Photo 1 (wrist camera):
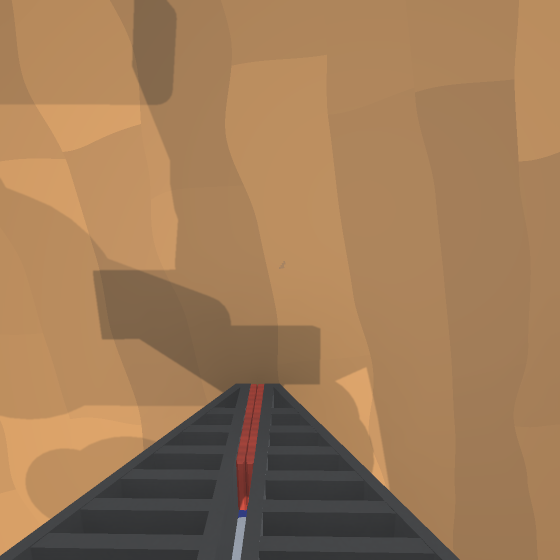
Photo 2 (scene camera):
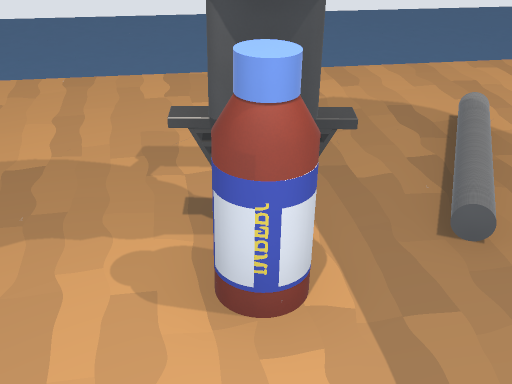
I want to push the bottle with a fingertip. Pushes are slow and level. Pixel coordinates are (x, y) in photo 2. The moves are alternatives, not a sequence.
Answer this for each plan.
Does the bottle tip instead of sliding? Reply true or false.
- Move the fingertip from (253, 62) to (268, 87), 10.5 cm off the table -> true
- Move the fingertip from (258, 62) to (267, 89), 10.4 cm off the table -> true
